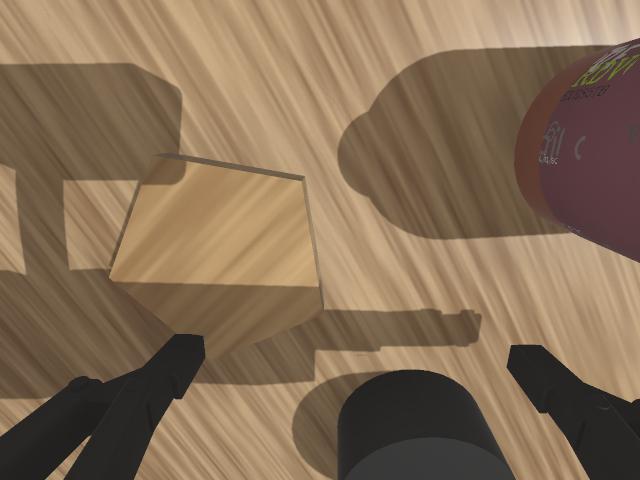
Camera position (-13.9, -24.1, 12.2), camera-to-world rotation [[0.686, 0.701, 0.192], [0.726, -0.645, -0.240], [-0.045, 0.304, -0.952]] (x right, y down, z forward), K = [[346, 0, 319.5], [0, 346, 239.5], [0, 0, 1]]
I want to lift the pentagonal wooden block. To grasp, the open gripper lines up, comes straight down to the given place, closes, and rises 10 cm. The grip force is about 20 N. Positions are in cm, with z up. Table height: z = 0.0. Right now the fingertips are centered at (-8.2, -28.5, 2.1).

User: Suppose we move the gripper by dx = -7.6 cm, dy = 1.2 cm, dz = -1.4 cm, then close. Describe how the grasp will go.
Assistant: A finger catches its edge, and pushes it aside.

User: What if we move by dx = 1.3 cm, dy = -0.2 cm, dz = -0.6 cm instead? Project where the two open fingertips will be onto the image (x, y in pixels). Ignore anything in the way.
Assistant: (232, 361) and (514, 370)

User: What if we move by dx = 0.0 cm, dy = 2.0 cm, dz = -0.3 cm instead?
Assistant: (245, 308) and (556, 316)

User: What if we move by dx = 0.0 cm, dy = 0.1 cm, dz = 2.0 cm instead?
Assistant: (181, 385) and (545, 399)
